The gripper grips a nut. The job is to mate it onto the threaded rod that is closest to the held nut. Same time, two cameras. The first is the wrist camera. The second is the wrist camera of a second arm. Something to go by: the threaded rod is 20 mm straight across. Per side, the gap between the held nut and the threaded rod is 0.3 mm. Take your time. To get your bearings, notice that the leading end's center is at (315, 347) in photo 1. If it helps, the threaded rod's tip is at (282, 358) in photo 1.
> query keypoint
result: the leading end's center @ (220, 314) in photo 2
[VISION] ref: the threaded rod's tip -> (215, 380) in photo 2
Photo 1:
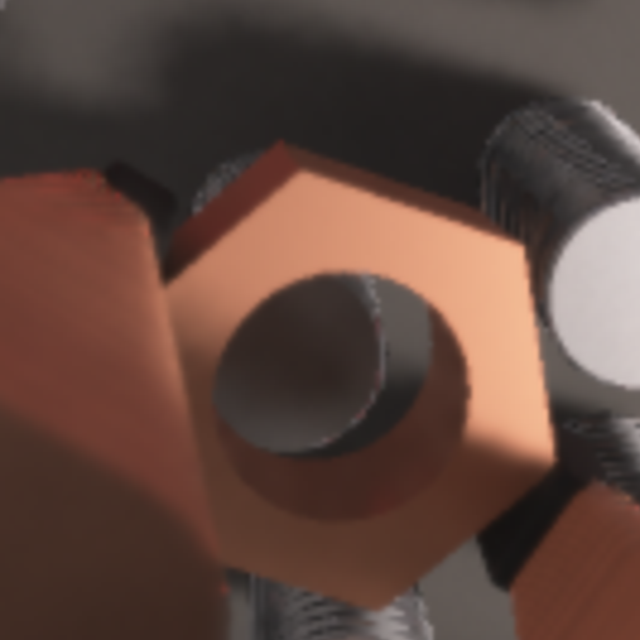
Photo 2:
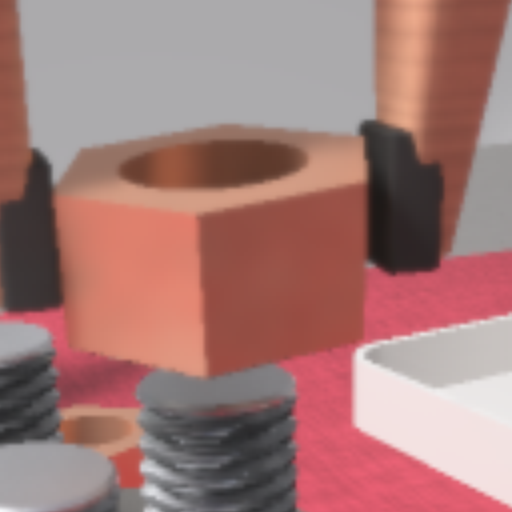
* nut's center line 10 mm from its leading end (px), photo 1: (330, 376)
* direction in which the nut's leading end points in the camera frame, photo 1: [-0.07, -0.24, 0.97]
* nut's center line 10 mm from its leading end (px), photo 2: (216, 228)
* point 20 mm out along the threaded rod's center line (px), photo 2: (209, 211)
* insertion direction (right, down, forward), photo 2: [0.06, 0.90, 0.43]
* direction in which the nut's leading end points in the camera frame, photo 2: [0.07, 0.85, 0.52]
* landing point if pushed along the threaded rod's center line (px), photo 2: (223, 392)
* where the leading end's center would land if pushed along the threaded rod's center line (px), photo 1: (310, 318)
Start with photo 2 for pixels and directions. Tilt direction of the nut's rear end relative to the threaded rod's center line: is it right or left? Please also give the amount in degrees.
left, 0.8°
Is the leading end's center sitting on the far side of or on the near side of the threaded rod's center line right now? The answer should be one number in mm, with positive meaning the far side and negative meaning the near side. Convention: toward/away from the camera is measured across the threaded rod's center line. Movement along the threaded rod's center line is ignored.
-4.5
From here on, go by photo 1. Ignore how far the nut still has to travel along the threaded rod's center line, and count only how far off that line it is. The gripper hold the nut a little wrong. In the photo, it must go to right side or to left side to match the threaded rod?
Left side
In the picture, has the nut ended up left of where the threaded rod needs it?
No
